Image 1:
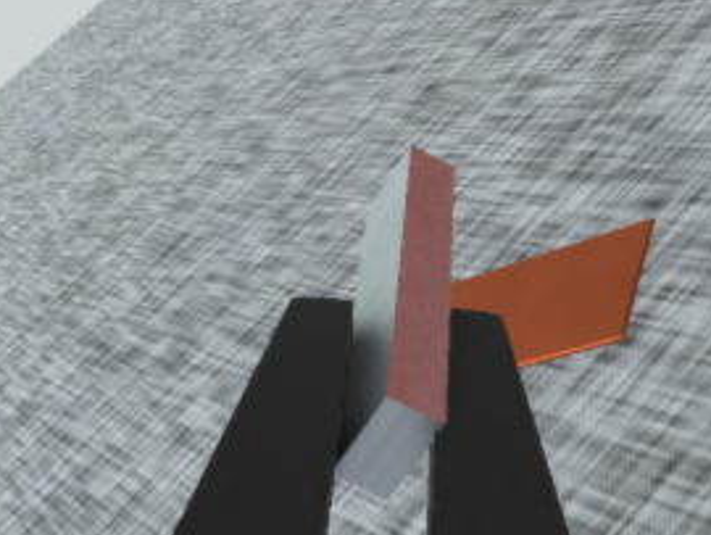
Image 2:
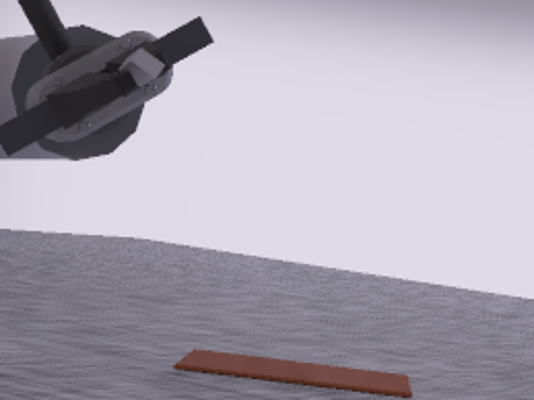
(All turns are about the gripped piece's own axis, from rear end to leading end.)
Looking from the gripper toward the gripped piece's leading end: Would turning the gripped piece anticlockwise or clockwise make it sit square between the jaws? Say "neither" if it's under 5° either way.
Anticlockwise
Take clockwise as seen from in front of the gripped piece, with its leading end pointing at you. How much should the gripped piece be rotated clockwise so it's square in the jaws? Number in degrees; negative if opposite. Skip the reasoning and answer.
25
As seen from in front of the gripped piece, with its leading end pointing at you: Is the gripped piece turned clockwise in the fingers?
No
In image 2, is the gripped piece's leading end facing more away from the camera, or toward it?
Toward
